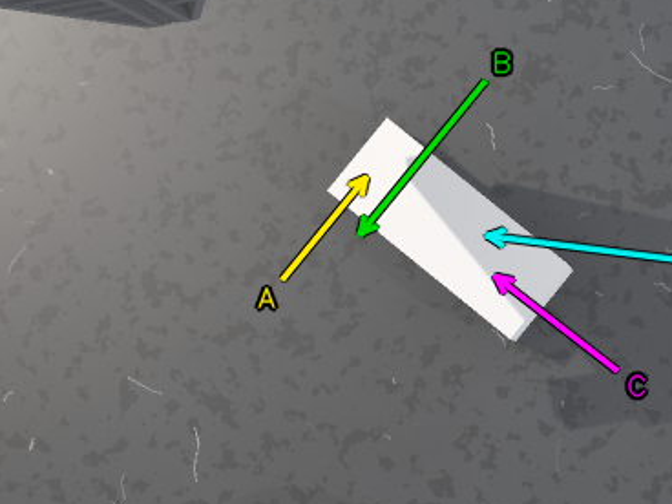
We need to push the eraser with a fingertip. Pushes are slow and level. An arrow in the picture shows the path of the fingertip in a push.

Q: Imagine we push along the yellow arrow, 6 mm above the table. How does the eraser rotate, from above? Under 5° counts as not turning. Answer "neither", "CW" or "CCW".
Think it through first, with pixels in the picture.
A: The push goes from (283, 278) to (365, 177).
In the picture, it goes mostly up.
The center of mass is at (452, 231).
The push's line passes left of the center of mass.
Pushing up, left of the center of mass, turns it clockwise.
Answer: CW
